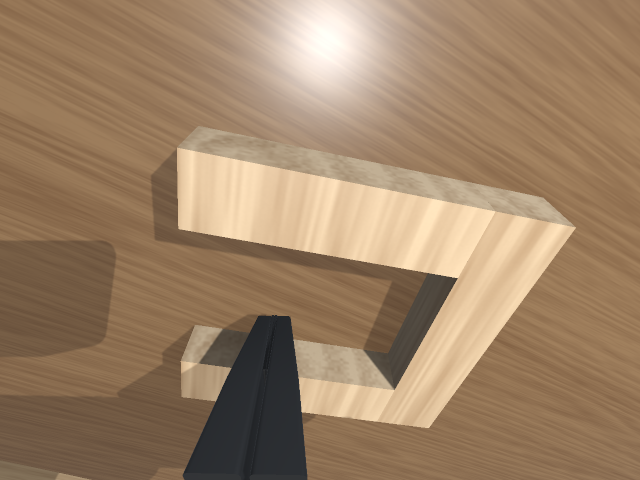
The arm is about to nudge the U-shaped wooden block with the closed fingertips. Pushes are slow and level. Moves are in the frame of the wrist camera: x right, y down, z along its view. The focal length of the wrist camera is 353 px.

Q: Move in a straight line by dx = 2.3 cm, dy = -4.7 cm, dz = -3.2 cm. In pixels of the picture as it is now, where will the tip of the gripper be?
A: (347, 175)

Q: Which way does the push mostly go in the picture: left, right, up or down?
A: up

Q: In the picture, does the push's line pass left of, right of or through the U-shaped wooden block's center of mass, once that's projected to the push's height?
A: Left of it

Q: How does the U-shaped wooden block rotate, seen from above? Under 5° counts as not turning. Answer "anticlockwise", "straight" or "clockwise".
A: clockwise

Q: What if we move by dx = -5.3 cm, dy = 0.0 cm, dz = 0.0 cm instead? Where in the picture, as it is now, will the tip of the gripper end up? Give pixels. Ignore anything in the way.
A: (126, 322)
